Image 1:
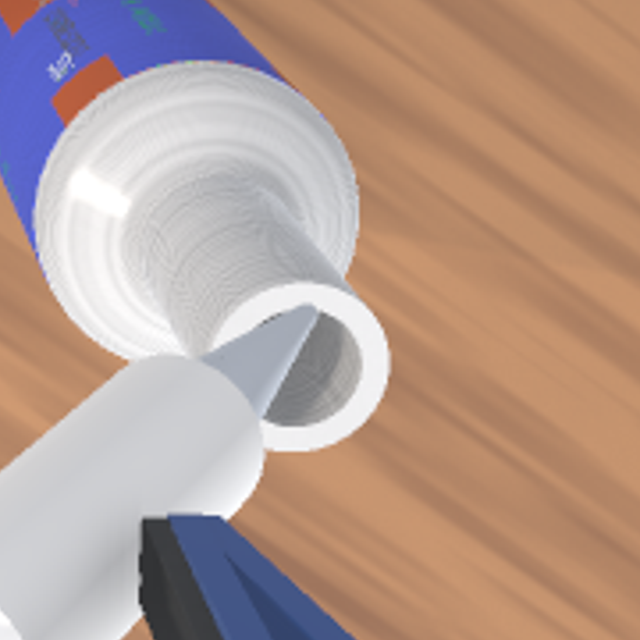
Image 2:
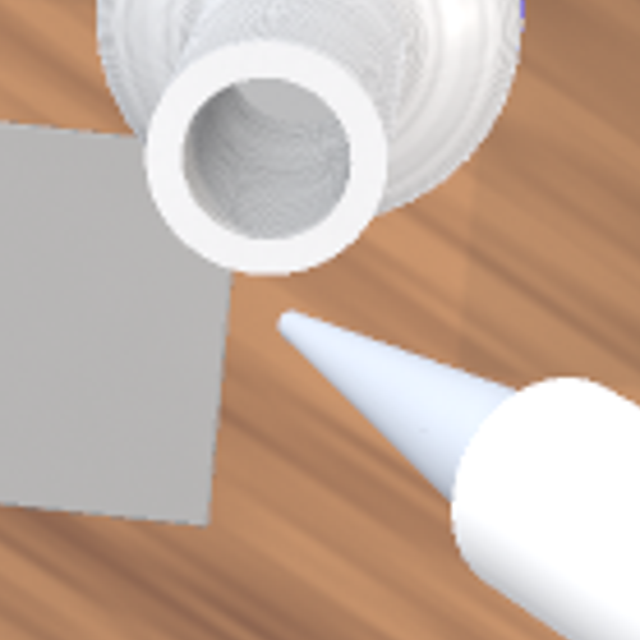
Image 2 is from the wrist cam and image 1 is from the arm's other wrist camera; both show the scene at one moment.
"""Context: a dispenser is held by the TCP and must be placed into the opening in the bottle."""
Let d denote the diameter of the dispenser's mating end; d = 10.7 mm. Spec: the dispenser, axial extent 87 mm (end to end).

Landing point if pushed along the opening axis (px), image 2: [299, 281]
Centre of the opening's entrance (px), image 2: [266, 159]
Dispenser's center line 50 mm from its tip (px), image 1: [127, 487]
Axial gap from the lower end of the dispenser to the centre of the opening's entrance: 10 mm
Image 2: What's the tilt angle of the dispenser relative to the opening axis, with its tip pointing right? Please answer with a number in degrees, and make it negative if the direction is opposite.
-31.4
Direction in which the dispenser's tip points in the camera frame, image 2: [-0.54, -0.21, 0.82]
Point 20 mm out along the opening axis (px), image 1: [351, 446]
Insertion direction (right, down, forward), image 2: [0.00, -0.24, 0.97]
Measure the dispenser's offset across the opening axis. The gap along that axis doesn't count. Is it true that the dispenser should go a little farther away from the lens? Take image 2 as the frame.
No
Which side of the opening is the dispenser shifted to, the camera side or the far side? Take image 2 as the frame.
The far side, 10 mm.
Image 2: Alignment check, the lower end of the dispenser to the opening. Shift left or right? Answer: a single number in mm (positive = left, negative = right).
5
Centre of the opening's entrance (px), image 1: [298, 368]
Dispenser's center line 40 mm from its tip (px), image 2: [567, 497]
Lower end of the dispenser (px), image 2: [290, 324]
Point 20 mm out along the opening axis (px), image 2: [243, 233]
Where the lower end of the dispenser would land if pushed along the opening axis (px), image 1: [281, 277]
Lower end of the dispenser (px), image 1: [307, 313]
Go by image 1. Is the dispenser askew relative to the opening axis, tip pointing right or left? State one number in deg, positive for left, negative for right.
-32.5
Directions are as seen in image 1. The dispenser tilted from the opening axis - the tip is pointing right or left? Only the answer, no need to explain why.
Right
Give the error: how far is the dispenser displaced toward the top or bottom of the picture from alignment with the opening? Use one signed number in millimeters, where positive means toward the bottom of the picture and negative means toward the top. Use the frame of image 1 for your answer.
-11 mm
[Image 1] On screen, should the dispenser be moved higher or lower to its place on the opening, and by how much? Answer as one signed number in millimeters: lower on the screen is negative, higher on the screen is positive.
-11 mm
